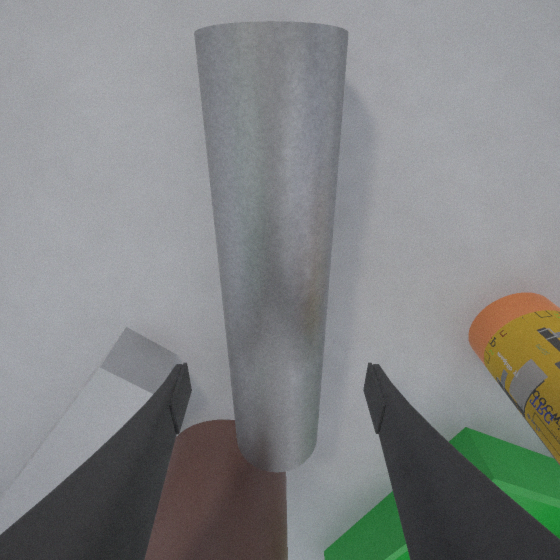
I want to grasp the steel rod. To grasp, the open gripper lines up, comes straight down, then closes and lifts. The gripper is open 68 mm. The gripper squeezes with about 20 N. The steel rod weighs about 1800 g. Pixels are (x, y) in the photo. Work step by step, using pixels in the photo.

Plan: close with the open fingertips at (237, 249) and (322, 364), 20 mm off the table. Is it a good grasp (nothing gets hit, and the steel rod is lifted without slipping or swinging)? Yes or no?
Way in: a finger hits the steel rod at (247, 263).
Answer: No
